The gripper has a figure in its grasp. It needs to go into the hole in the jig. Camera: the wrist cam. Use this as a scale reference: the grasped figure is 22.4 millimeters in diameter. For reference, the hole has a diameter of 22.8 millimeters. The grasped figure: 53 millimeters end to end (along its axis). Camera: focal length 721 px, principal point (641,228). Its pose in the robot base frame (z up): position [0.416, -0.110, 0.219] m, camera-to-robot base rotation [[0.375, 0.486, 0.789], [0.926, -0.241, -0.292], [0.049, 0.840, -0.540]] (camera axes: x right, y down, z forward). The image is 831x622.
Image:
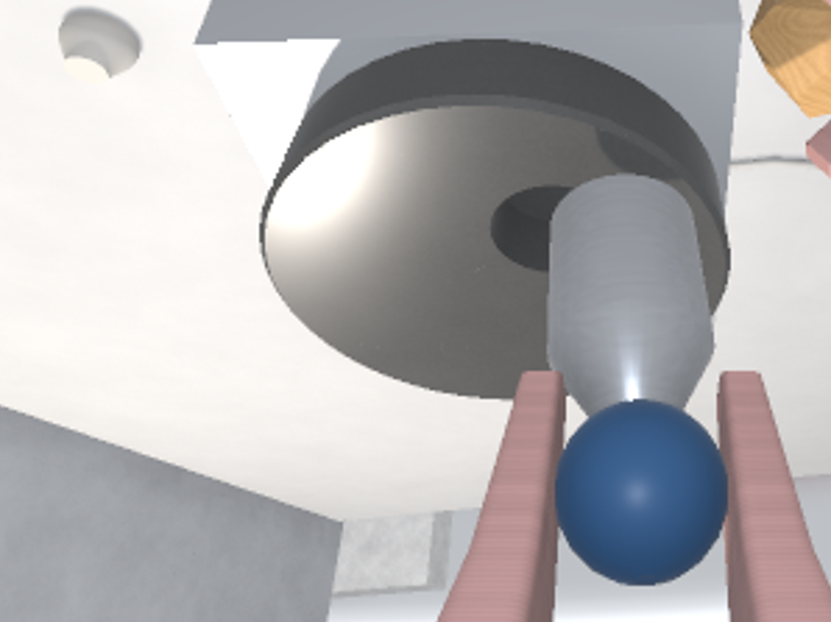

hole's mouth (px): (554,231)
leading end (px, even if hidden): (622,226)
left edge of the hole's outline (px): (490,231)
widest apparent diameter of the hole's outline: 127 px
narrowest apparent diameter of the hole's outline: 86 px
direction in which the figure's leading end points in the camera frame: [-0.07, -0.71, 0.71]
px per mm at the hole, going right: 5.6
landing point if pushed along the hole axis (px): (620,176)
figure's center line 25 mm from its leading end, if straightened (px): (627,362)
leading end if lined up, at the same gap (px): (551,281)
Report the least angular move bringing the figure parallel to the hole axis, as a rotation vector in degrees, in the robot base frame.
[2, 1, 0]
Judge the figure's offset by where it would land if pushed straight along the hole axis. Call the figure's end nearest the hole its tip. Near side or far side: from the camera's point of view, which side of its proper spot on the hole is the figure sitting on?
Near side
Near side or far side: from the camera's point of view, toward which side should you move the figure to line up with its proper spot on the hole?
Far side
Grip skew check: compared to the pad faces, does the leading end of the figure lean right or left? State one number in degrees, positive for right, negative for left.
-4.0
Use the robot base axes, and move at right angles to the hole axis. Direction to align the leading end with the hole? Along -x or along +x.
+x
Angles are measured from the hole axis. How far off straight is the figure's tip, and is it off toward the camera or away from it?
1.6°, away from the camera
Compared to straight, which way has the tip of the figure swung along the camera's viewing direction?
Away from the camera
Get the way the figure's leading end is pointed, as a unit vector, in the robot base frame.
[0.19, -0.10, -0.98]
